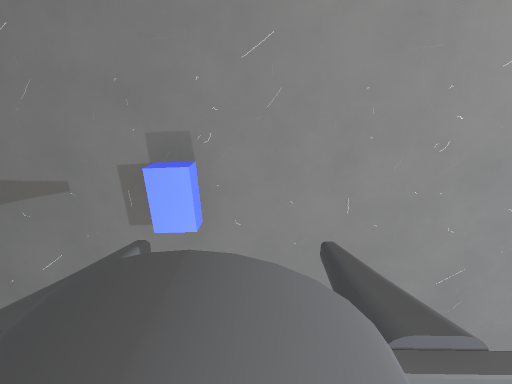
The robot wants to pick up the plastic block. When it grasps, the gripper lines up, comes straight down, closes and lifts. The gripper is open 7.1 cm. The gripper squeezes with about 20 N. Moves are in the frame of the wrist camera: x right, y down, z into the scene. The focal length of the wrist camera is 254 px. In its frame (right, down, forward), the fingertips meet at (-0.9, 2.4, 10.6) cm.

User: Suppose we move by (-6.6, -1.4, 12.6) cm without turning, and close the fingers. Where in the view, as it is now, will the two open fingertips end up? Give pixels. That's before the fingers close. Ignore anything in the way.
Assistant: (135, 202) and (213, 203)

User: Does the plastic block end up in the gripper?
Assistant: Yes

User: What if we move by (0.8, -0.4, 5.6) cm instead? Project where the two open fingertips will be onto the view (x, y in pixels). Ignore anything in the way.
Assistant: (199, 223) and (310, 223)

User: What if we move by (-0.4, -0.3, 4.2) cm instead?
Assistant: (174, 226) and (295, 227)

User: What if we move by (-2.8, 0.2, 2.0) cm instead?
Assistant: (111, 242) and (253, 243)

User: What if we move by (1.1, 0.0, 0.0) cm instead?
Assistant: (177, 248) and (347, 249)

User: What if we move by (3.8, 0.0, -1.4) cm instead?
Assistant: (239, 256) and (434, 258)

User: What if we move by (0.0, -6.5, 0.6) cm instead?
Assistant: (156, 98) and (317, 98)

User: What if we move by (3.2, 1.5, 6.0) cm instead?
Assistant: (237, 251) and (346, 251)
